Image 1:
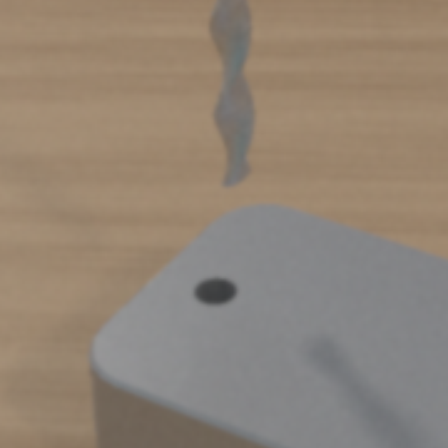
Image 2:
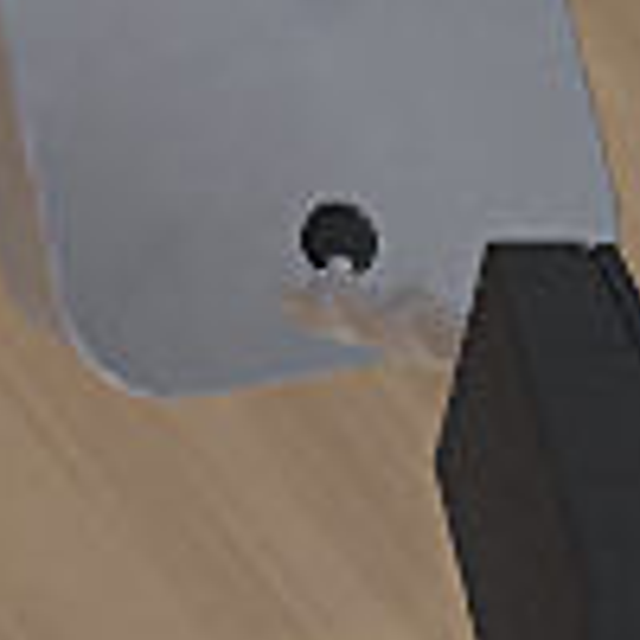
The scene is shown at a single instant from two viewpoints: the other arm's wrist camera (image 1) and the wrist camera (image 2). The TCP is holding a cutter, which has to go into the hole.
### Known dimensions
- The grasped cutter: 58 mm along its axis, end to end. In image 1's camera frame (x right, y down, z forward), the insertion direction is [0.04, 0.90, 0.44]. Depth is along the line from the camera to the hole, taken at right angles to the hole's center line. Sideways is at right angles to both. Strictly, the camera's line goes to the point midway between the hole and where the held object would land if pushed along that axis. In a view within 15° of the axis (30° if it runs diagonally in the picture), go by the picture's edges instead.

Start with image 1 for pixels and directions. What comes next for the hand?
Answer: Tilt the cutter's back end 3° farther from the camera, pivoting on its leading end. Move the cutter 3.0 mm left and 5.1 mm closer to the camera. Then push it straight in.
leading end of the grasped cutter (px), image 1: [236, 176]
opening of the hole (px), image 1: [215, 291]
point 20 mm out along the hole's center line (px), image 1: [207, 141]
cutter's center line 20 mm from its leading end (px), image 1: [230, 26]
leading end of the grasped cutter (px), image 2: [308, 289]
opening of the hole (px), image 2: [339, 240]
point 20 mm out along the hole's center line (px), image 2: [454, 281]
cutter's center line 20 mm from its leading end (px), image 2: [438, 326]
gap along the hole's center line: 11.7 mm
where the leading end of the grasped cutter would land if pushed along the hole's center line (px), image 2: [250, 264]
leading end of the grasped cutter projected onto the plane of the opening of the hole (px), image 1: [240, 262]
